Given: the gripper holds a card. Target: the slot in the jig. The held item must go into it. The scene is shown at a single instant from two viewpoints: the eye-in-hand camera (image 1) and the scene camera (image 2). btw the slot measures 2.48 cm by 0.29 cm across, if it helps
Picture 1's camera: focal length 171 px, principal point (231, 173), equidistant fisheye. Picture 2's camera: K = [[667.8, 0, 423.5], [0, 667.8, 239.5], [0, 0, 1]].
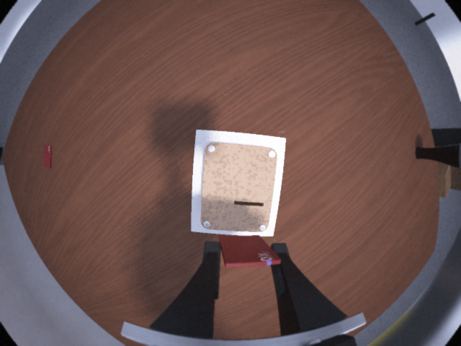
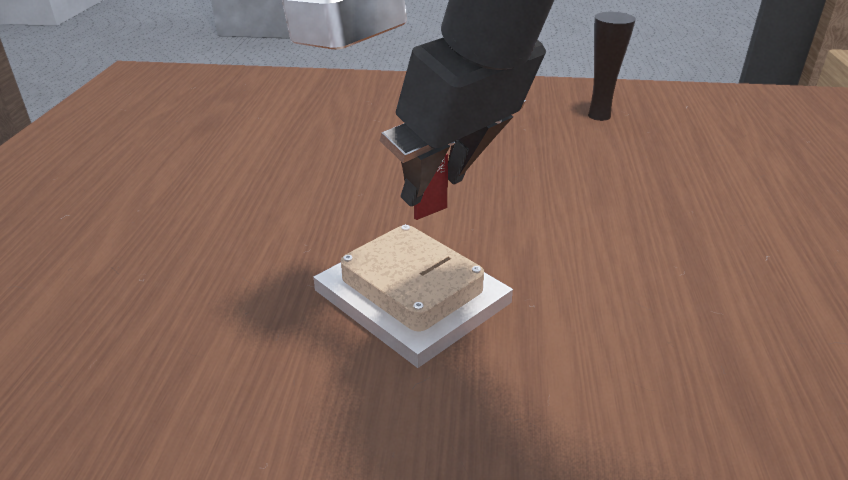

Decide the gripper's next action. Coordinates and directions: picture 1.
Tilt the card's tail end 8° left and 4° away from the camera, pivoting on its leading end. Move the card 13.0 mm right and 2.5 mm towards the camera. Then guide it straight in.
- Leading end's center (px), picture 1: (239, 236)
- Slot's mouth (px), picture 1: (249, 203)
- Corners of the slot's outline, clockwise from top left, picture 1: (234, 201), (263, 203), (263, 206), (234, 204)
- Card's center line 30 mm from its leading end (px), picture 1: (253, 262)
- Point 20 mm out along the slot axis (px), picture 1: (252, 211)
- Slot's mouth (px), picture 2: (435, 265)
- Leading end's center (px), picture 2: (431, 213)
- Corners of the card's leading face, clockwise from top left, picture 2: (414, 219), (444, 207), (447, 208), (416, 220)
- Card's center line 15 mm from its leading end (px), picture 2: (431, 188)
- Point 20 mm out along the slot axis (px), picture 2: (435, 238)
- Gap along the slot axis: 45.9 mm
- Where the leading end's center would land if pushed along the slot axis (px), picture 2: (430, 278)
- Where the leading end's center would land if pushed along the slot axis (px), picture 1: (235, 211)
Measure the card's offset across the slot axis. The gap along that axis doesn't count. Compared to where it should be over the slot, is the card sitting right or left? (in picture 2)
left
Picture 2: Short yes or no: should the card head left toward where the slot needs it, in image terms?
No
